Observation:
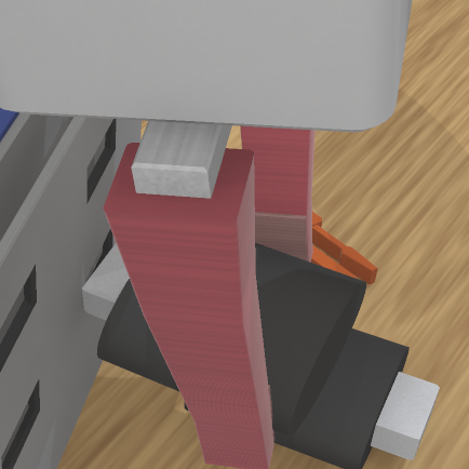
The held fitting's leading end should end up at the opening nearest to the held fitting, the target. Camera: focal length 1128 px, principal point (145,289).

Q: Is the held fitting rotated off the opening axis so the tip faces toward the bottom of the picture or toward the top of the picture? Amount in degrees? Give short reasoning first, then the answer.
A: Tip at (104,270)
50 mm back along its center line: (302,346)
If it were straight, that would be at (316,314)
The difference has a component of 33.9 px toward the bottom of the picture
At about 4.49 px/mm, that's 33.9 / 4.49 = 7.6 mm
Its back end leans asin(7.6 / 50) = 9° that way, so its tip points toward the top of the picture
Final answer: Up, 9°
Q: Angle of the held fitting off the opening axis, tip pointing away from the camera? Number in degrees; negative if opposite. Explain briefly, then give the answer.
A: If it were straight, the held fitting would be seen about 78° from end-on
It's seen about 68° from end-on
Its back end leans 78 - 68 = 10° nearer to the camera, so its tip points further from the camera
Final answer: 10
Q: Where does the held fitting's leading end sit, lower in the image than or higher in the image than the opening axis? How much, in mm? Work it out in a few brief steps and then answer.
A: Tip at (104,270), opening at (99,265)
Gap along the axis ≈ 2.6 mm
Pushed straight in, it lands at (93,268)
Its miss has a component of 3.9 px toward the bottom of the picture
Scale that way ≈ 4.22 px/mm
Offset = 3.9 / 4.22 = 0.9 mm
Final answer: Lower, 0.9 mm
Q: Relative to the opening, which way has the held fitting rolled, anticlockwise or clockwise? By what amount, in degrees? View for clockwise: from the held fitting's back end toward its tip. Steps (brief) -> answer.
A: Across its tip, its midline runs from (83,299) to (124,243)
Matched to the opening, that would run from (82,294) to (124,248)
So it's rolled about 9° anticlockwise
Final answer: Anticlockwise, 9°
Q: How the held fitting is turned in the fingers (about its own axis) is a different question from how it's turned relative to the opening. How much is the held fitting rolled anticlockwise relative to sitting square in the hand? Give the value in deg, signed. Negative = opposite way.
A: 0
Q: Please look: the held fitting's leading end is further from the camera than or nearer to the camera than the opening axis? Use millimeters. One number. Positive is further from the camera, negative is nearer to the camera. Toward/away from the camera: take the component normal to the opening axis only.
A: -6.1
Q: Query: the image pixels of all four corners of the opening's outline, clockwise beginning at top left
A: (112,227), (111,252), (86,306), (87,279)
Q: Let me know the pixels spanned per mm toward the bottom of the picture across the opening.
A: 4.2
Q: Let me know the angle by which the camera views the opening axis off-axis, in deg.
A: 78°
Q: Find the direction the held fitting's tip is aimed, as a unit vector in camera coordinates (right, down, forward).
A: [-0.88, -0.34, 0.34]
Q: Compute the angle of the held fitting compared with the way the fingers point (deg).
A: 95°
